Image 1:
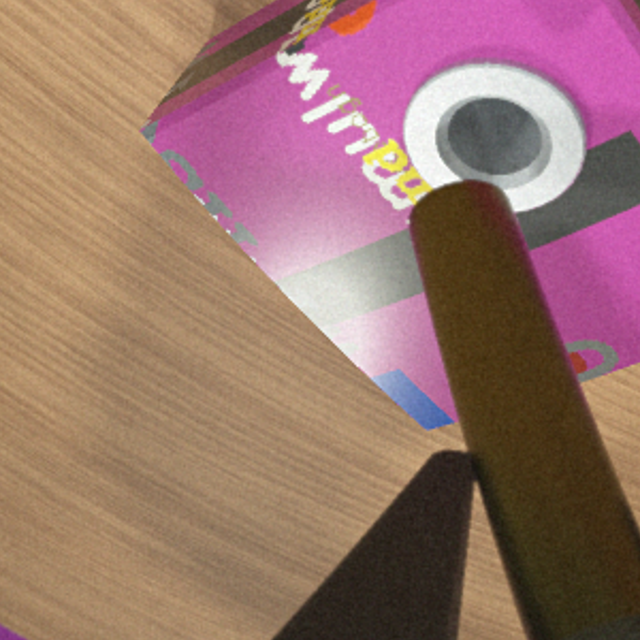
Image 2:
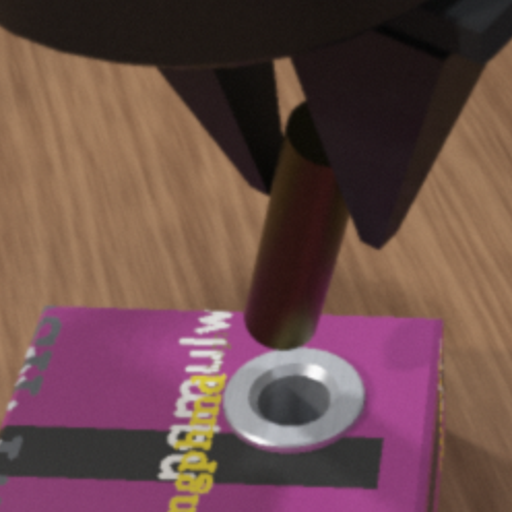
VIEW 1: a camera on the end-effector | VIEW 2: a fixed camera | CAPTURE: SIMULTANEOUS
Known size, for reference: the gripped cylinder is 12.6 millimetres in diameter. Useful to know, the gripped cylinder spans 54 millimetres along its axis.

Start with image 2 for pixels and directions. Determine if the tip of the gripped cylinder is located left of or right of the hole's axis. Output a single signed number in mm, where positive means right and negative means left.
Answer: -0.9
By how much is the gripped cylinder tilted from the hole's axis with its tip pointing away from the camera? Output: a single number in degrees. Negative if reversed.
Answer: 19
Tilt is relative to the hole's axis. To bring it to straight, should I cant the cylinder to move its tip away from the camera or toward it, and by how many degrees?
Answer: Tip toward the camera, 19°
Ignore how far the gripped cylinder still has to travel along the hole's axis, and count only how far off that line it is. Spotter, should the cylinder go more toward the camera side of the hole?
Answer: Yes
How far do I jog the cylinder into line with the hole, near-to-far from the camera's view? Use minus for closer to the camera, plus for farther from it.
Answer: -1.7 mm
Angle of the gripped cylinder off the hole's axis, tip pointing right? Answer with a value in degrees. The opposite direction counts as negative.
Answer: -10
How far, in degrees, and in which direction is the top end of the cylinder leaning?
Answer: 10° to the right
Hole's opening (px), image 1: (493, 143)
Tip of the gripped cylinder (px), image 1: (460, 217)
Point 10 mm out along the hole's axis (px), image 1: (483, 190)
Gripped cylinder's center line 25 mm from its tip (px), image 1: (514, 388)
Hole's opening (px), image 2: (293, 394)
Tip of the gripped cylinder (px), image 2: (281, 318)
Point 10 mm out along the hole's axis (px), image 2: (289, 352)
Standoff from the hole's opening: 16.3 mm
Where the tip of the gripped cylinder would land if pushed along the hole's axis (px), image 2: (287, 388)
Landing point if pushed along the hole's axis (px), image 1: (479, 139)
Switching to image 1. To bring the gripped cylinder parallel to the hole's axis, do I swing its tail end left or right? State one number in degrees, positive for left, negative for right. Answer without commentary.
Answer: 21
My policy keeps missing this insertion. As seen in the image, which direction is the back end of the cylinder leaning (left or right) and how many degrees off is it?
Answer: Right, 21 degrees
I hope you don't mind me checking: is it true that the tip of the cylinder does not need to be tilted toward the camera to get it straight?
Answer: Yes
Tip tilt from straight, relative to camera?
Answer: 2° toward the camera.
